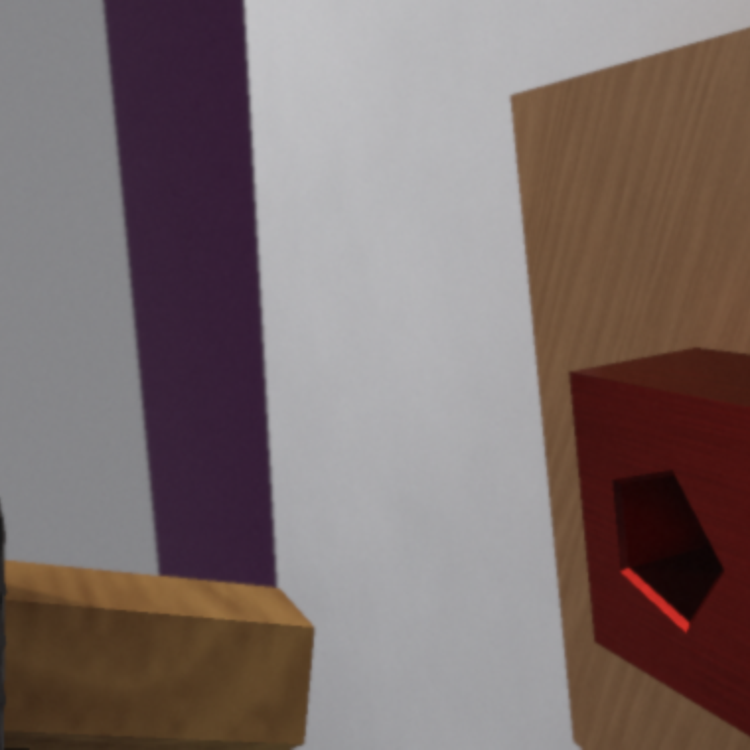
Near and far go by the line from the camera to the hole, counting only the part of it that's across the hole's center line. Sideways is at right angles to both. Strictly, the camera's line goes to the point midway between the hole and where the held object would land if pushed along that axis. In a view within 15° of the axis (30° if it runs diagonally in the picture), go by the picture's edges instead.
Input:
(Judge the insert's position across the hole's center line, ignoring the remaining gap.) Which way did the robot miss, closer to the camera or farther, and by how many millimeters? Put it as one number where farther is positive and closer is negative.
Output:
+1.2 mm
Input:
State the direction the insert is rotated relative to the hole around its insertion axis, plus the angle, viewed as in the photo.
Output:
clockwise, 20°
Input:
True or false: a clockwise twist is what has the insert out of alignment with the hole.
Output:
True
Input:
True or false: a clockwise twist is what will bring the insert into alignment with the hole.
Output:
False
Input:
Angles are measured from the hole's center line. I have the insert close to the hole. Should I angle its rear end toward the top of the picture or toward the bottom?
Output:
Bottom
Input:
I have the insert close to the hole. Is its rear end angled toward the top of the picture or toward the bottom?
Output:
Top
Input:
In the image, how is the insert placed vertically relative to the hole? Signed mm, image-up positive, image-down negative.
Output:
-2.7 mm
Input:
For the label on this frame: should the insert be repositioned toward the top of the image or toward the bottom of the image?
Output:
Top
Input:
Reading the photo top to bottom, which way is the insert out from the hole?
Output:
Toward the bottom
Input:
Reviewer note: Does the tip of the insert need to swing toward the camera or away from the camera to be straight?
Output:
The tip needs to swing 10° toward the camera.
